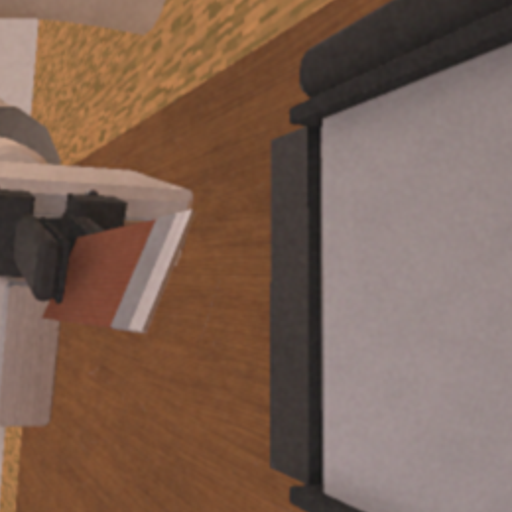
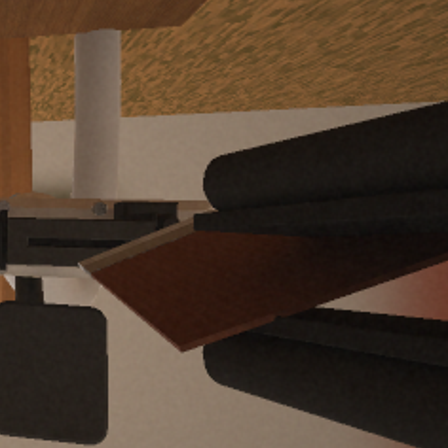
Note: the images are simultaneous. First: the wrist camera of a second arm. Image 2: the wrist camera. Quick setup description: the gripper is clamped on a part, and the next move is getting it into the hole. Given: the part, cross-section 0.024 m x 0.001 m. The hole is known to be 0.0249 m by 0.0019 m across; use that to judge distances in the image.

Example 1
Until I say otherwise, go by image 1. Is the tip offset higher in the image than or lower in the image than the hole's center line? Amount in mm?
Higher, 5 mm
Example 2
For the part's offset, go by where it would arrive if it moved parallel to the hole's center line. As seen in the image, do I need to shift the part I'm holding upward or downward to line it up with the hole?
downward
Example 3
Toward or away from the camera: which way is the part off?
Away from the camera
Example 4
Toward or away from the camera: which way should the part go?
Toward the camera
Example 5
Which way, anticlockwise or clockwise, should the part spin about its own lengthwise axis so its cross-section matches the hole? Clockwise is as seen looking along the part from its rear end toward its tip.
Clockwise
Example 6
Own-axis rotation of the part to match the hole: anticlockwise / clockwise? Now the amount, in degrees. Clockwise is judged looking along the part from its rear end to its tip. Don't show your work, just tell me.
Clockwise, 25°
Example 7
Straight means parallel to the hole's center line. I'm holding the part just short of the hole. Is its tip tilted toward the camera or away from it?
Away from the camera.
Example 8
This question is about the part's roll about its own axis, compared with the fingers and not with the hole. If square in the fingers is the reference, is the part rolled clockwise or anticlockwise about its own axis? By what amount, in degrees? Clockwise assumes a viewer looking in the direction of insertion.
Anticlockwise, 25°
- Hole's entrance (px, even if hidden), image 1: (313, 302)
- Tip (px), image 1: (169, 269)
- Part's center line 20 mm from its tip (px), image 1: (109, 274)
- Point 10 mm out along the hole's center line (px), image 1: (245, 301)
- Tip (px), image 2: (143, 239)
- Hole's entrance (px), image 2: (79, 243)
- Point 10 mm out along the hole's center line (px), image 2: (88, 244)
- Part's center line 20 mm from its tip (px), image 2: (194, 255)
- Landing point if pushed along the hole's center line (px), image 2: (101, 236)
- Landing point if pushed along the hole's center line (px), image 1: (326, 257)
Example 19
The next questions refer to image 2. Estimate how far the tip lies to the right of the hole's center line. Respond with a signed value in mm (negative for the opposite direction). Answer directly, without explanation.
5
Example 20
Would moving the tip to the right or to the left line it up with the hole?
Left
